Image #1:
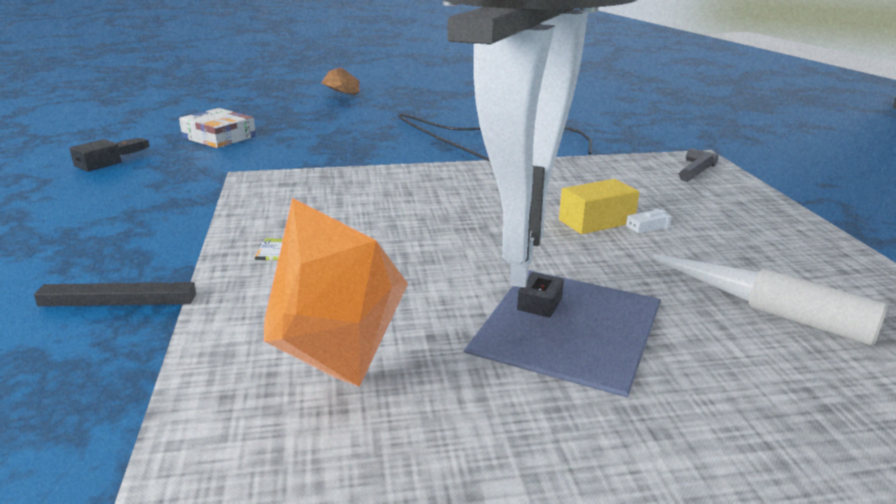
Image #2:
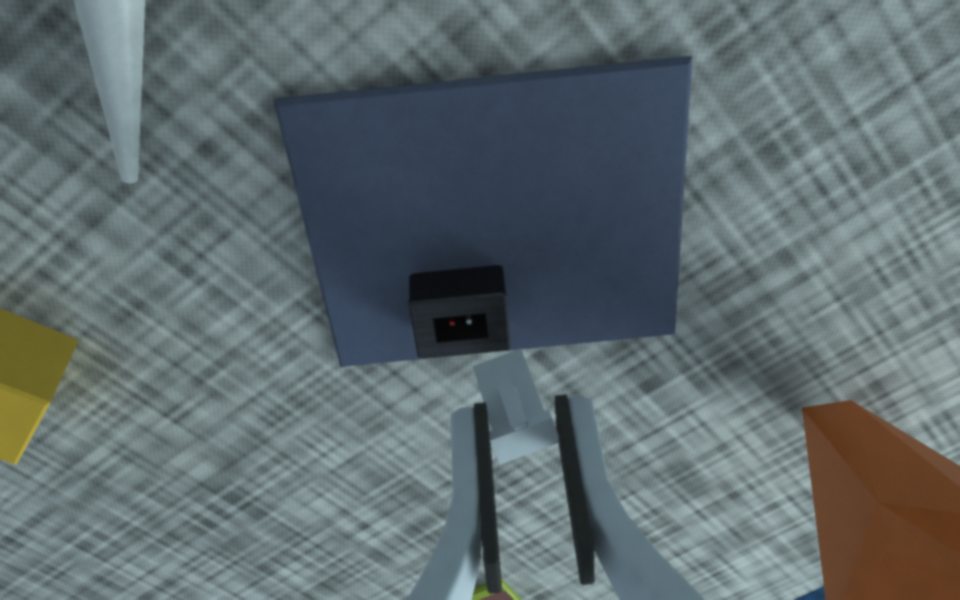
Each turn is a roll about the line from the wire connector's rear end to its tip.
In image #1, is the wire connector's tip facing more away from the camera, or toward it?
away
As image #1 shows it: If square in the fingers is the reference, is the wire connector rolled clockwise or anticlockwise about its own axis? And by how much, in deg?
12° anticlockwise
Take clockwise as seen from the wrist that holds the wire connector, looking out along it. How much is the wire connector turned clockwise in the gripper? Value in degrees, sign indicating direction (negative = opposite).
-12
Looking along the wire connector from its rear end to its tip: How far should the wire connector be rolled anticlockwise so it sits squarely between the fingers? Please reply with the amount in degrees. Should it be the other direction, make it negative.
-12
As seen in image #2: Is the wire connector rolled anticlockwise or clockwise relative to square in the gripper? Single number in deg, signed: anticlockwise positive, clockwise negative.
+12
